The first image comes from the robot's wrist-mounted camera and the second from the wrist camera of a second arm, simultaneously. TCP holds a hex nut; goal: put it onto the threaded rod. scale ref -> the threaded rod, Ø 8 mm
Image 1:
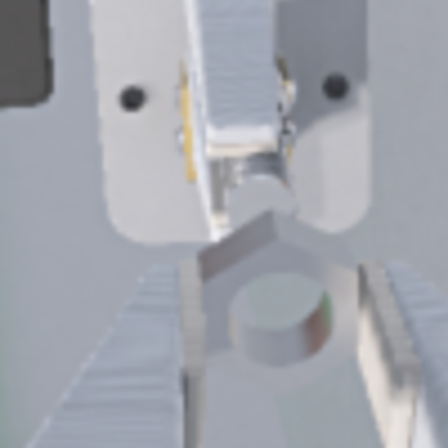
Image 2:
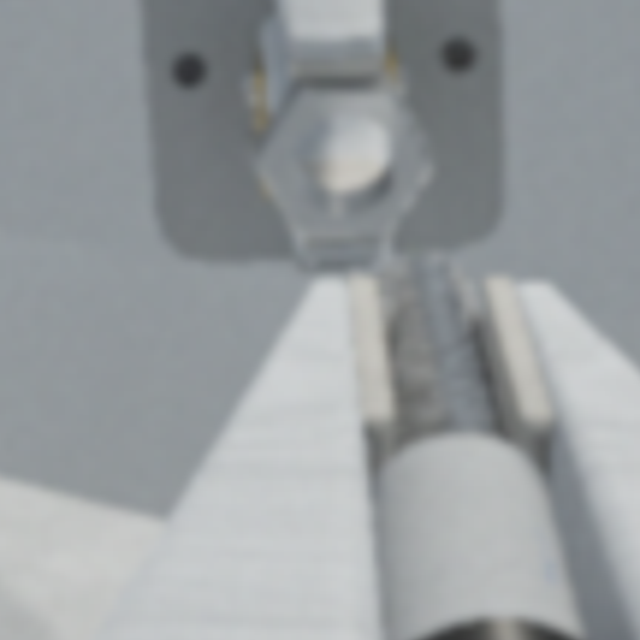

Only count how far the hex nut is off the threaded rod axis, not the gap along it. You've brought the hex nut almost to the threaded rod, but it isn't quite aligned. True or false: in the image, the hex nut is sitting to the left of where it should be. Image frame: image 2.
True
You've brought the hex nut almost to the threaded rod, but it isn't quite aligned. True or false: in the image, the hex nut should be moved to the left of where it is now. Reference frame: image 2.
False
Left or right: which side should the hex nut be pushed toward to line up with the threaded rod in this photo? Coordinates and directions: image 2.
right
